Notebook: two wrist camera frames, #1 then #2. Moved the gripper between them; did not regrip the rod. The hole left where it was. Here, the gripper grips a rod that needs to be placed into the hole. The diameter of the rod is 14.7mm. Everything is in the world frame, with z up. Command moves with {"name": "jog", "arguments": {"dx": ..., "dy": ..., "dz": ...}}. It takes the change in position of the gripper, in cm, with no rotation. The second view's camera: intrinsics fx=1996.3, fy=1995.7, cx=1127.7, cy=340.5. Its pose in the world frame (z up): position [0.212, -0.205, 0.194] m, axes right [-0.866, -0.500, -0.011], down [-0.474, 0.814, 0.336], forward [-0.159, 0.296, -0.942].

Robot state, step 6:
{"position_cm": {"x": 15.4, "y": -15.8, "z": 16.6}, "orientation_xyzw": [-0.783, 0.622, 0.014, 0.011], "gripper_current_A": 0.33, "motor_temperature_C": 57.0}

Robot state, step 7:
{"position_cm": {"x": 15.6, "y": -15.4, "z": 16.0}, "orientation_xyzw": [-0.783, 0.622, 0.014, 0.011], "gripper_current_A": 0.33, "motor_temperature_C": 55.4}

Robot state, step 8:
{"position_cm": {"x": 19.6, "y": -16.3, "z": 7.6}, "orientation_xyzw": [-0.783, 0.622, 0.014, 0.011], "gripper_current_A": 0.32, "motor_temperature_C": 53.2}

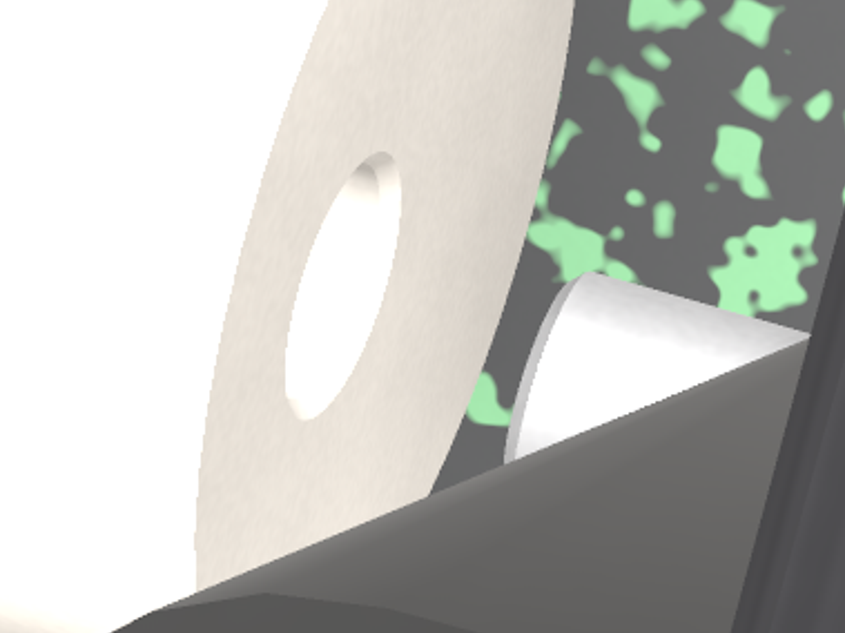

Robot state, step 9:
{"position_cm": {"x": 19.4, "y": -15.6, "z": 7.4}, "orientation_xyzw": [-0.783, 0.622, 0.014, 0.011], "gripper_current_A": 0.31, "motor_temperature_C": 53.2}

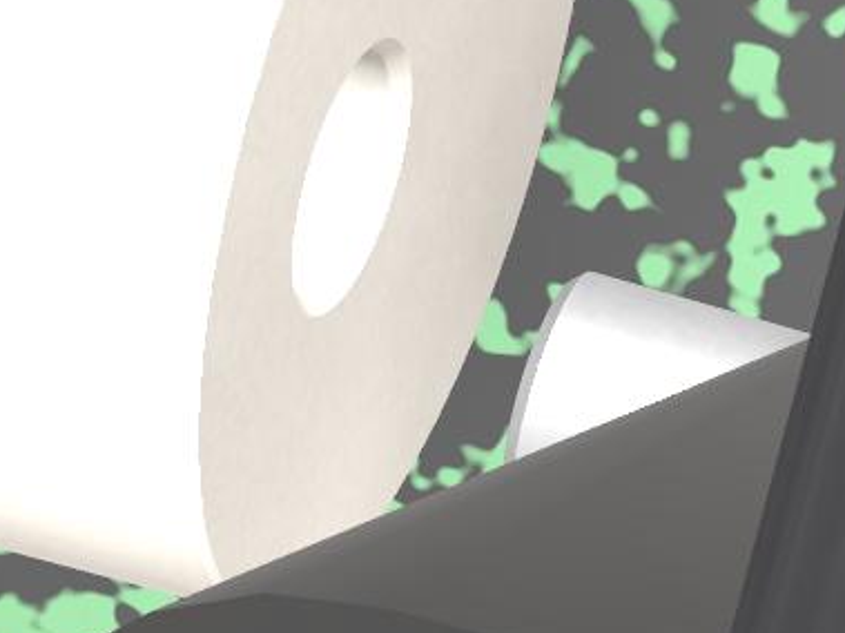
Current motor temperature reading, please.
53.2 C
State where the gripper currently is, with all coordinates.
{"x": 19.4, "y": -15.6, "z": 7.4}
